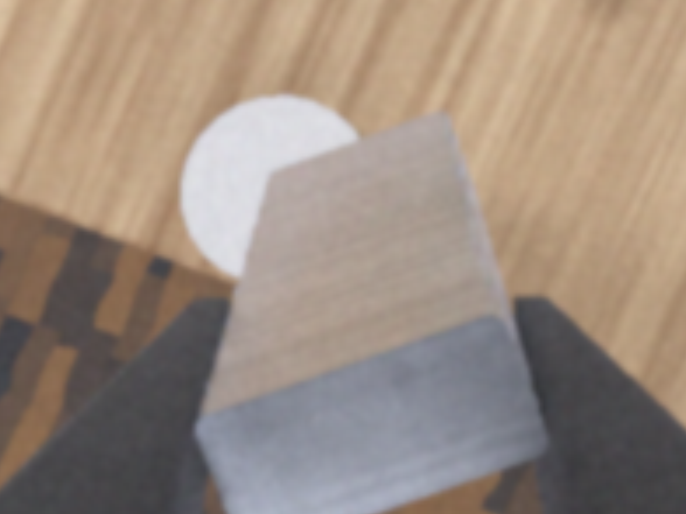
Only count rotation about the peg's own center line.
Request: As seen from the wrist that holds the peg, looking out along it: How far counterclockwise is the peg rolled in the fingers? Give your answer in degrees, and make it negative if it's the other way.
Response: 20

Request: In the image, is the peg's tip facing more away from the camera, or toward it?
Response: Away
